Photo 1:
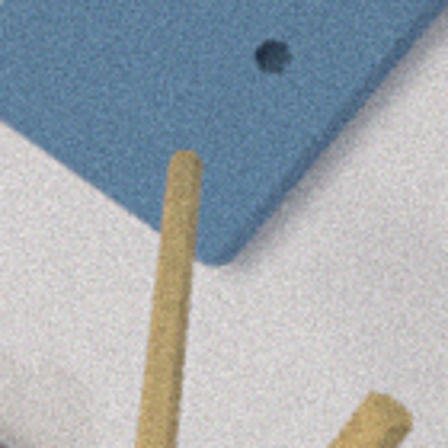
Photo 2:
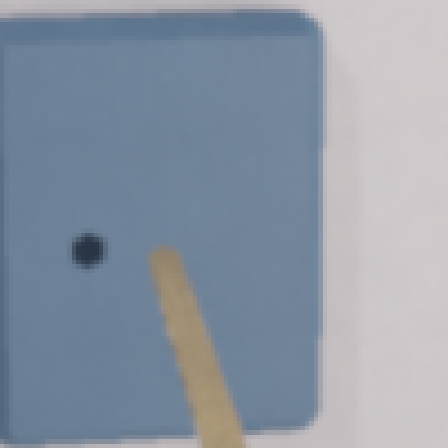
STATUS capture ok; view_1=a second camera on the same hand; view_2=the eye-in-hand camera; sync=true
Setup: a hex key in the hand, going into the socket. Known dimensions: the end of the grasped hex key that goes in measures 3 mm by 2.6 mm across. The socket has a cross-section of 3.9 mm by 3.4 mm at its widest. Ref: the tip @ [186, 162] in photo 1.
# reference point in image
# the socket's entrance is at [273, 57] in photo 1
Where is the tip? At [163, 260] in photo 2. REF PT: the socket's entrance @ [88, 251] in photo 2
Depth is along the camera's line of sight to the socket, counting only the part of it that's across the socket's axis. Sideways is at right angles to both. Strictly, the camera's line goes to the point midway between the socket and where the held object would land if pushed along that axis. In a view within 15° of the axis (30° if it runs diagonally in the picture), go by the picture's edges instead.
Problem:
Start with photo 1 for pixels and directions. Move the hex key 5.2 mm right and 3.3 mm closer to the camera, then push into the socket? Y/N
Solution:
No. Tilt the hex key's tail end 5° left and 3° closer to the camera, pivoting on its tip. Roll it 5° clockwise, as seen from its tail end. Then make that move, and guide it straight in.

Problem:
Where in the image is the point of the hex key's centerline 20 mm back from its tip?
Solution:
[175, 266]

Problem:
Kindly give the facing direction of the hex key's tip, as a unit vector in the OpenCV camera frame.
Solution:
[0.15, -0.46, 0.87]

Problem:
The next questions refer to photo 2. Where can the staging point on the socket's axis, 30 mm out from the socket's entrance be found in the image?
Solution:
[134, 335]

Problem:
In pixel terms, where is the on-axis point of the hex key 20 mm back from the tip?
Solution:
[182, 319]

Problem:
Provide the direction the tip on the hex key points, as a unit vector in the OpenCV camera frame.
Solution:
[-0.07, -0.17, 0.98]

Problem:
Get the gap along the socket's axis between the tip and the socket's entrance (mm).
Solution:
24.0

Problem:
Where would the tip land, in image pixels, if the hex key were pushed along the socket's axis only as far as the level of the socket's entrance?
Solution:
[123, 201]

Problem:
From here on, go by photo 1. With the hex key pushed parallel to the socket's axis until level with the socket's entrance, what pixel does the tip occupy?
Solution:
[213, 74]
